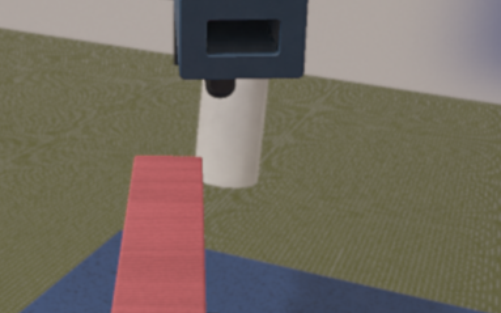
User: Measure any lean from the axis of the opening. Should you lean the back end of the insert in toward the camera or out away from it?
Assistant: away
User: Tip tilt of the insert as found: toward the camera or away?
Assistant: As found, the tip is tilted 3° away from the camera.
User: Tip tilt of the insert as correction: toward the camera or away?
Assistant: As correction, the tip should be tilted 3° toward the camera.
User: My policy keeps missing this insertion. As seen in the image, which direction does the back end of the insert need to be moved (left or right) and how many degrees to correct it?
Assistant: Right, 2 degrees
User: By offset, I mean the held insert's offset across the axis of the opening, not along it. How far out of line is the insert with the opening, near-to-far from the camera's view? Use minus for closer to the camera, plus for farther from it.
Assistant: +25 mm
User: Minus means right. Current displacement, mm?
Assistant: 18 mm
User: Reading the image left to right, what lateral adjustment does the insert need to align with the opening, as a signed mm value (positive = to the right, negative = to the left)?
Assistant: +18 mm
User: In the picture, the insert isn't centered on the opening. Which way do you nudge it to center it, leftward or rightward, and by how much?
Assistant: Rightward, 18 mm
